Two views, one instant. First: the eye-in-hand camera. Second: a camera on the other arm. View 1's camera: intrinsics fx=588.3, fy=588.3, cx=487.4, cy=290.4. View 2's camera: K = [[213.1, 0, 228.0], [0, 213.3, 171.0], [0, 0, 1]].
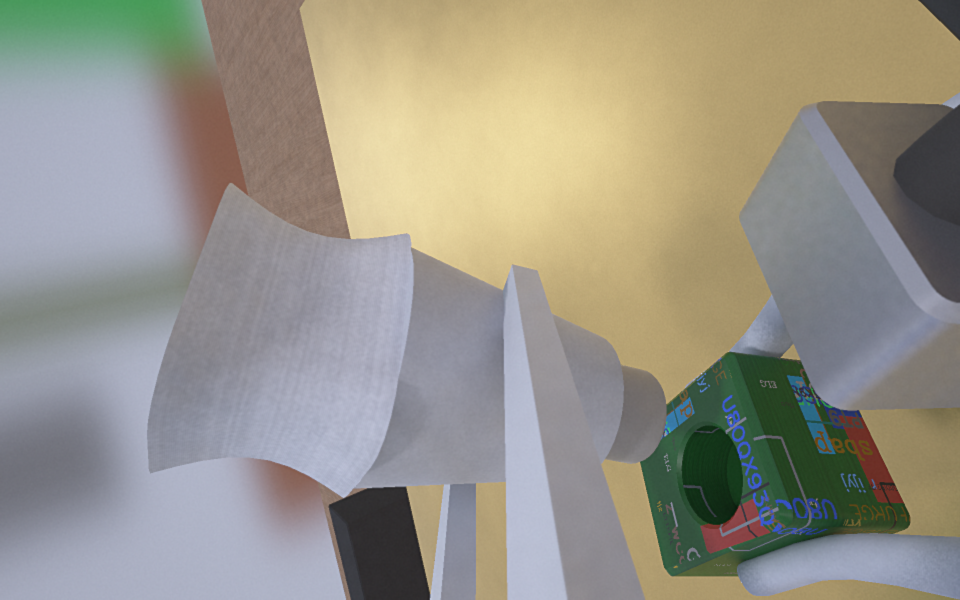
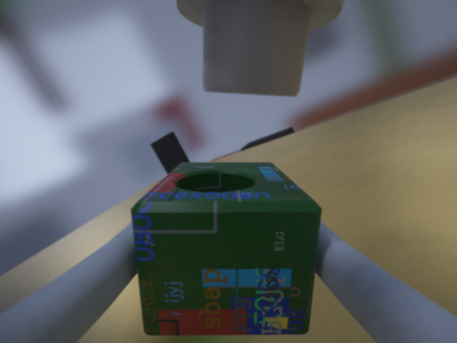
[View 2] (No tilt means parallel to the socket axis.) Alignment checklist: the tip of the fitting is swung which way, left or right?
left
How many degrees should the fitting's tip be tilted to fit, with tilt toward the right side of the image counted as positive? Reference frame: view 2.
3.0°
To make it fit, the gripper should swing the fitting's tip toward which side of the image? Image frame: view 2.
Right
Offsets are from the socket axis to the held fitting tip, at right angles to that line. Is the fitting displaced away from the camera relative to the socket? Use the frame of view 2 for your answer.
No
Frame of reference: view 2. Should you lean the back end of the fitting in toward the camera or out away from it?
away
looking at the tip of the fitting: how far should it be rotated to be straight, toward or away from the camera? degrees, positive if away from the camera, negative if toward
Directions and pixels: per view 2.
-7.0°
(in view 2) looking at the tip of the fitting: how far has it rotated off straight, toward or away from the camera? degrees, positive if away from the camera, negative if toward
+7.0°
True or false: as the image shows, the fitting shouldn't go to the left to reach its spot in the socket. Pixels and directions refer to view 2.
False
